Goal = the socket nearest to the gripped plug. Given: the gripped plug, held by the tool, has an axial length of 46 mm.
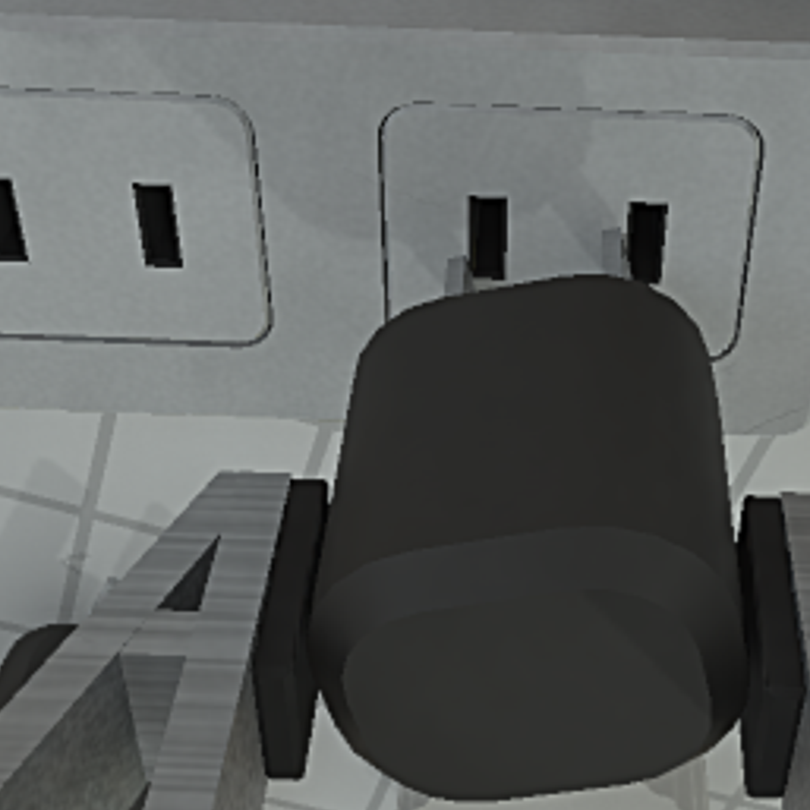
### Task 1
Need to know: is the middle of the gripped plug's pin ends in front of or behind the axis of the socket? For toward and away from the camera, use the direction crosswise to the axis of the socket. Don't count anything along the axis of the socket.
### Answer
behind
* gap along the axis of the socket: 0.3 mm
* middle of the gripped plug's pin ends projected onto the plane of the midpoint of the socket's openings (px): (542, 271)
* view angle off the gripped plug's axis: 33°
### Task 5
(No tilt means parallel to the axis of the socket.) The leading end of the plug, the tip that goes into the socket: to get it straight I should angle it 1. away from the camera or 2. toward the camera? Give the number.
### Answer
2
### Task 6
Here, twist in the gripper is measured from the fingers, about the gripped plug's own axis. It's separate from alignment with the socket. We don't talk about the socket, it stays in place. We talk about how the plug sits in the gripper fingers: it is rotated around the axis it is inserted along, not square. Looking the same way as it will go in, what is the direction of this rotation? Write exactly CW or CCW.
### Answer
CCW
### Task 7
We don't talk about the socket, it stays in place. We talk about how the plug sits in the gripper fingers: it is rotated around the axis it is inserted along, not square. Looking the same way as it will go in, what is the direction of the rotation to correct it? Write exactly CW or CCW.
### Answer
CW
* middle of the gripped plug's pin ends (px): (541, 273)
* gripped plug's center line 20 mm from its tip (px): (537, 424)
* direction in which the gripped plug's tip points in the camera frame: [0.02, -0.63, 0.78]
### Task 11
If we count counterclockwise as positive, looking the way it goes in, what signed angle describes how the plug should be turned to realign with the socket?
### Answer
-14°
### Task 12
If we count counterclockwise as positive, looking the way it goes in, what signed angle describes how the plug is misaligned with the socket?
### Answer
14°
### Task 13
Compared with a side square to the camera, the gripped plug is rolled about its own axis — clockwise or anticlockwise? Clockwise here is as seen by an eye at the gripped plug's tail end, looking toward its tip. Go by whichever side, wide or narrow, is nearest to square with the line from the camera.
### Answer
anticlockwise
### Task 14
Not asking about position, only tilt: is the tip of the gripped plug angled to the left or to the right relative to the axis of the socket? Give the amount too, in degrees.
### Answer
0°
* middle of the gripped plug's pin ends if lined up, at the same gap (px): (566, 243)
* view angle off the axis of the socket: 33°
